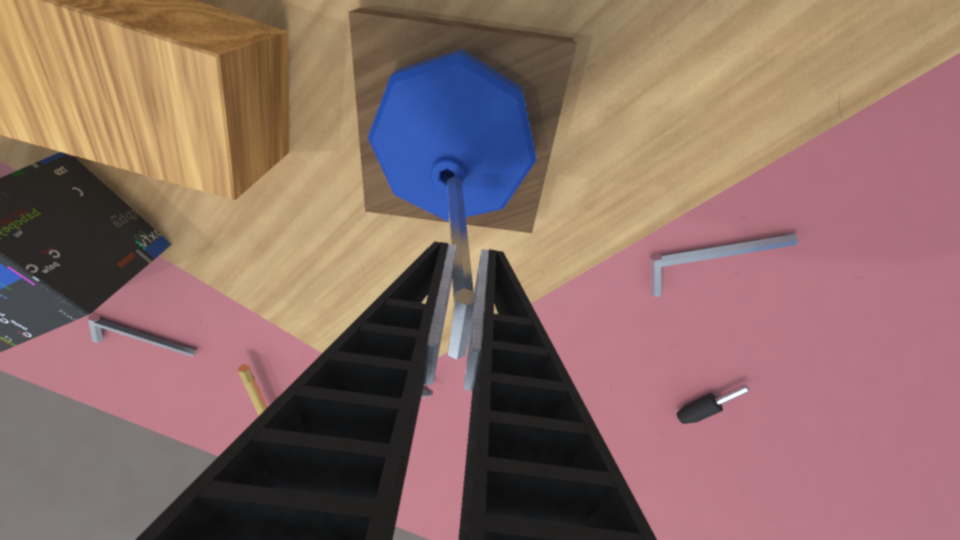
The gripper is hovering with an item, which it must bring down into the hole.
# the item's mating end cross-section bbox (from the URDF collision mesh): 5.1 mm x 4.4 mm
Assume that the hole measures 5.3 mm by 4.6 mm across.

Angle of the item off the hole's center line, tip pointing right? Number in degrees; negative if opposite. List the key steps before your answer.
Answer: Tip at [454, 182]
50 mm back along its center line: [463, 299]
If it were straight, that would be at [428, 286]
The difference has a component of 38.4 px right
At about 4.49 px/mm, that's 38.4 / 4.49 = 8.6 mm
Its rear end leans asin(8.6 / 50) = 10° that way, so its tip points left
So: -10
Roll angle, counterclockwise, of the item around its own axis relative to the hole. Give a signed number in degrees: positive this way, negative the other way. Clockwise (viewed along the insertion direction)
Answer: -1
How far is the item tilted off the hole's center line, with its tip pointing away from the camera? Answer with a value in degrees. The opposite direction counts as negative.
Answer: -2
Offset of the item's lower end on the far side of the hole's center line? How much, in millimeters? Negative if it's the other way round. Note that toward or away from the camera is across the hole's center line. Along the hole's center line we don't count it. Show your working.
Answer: Tip at [454, 182], hole at [446, 177]
Gap along the axis ≈ 0.5 mm
Pushed straight in, it lands at [454, 182]
Its miss has a component of 2.7 px farther from the camera
Scale that way ≈ 2.86 px/mm
Offset = 2.7 / 2.86 = 0.9 mm
So: 0.9
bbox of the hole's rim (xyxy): [439, 169, 454, 184]
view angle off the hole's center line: 27 degrees
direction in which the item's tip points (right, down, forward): [-0.09, -0.69, 0.72]
